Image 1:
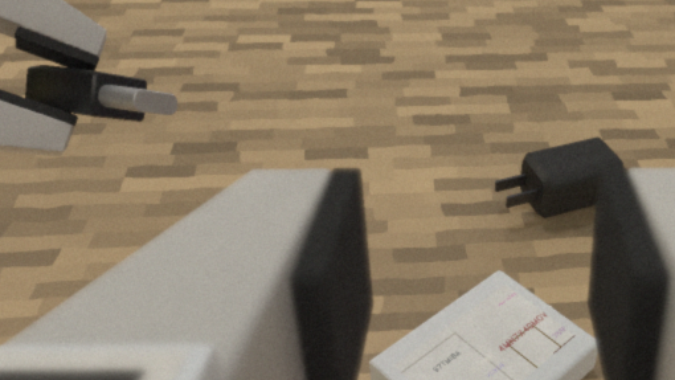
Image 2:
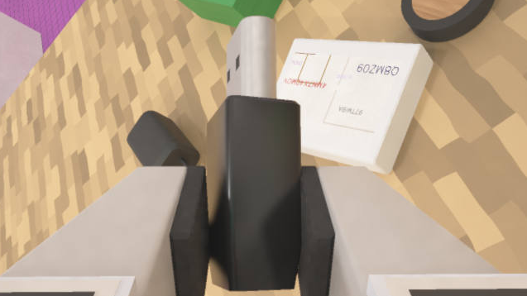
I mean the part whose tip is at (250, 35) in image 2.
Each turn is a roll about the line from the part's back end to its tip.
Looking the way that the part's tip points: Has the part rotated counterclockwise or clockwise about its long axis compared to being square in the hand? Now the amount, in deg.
16 deg clockwise

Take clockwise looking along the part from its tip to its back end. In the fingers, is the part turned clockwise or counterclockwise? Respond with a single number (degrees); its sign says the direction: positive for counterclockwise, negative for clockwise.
16

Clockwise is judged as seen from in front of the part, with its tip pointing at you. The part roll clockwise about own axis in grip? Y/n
no

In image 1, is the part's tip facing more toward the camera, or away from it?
toward
